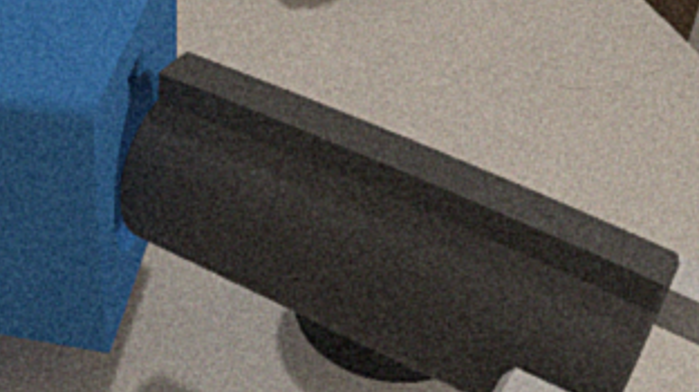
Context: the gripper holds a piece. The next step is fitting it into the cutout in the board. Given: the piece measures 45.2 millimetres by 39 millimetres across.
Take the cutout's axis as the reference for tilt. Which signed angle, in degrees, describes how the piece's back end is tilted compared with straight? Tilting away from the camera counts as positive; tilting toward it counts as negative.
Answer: -18°

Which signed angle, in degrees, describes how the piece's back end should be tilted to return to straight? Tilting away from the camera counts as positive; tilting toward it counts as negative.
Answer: +18°

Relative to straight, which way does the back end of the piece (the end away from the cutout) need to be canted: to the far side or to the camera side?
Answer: Far side

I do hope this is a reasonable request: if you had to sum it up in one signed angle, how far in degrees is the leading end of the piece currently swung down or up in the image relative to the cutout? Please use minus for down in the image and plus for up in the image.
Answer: +14°

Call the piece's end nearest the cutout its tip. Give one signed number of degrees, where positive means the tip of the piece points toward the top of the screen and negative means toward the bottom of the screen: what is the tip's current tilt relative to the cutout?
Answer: 14

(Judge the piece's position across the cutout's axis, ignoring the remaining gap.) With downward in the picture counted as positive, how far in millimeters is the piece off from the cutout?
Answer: -2.1 mm
